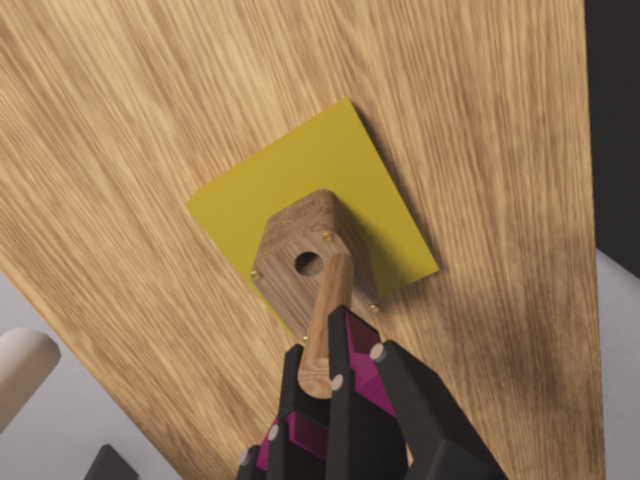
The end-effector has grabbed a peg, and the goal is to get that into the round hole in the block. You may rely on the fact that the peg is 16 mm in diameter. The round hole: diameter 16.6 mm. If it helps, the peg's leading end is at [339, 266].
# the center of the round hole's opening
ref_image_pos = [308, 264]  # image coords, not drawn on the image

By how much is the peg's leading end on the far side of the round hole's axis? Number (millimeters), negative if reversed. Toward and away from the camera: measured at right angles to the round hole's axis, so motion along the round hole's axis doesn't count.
-0.4
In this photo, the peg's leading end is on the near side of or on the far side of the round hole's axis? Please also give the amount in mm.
0.4 mm to the near side
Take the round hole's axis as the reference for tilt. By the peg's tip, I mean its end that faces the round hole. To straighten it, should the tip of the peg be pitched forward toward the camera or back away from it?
The tip should be pitched forward toward the camera.
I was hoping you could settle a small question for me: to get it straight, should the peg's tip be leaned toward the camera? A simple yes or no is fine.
Yes
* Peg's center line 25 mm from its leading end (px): [336, 285]
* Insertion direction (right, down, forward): [0.00, -0.45, 0.89]
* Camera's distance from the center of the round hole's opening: 21.7 cm
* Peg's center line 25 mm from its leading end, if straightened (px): [341, 292]
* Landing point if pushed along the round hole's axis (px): [339, 263]
